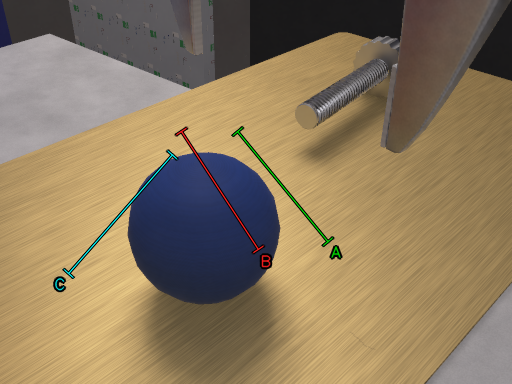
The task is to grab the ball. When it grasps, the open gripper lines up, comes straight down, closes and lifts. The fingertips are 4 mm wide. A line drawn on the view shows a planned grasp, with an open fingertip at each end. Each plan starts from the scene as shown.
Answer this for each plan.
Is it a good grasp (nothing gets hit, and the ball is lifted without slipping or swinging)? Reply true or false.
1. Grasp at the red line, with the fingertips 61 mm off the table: false
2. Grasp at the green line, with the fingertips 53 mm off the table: false
